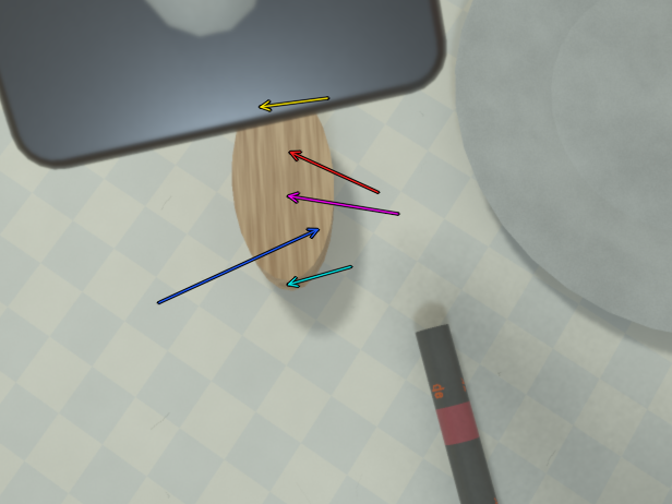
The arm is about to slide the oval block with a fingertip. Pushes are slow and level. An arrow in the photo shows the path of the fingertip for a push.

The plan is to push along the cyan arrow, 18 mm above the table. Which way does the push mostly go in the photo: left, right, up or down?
left

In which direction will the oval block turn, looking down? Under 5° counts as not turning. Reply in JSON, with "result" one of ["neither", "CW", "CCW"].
{"result": "CW"}
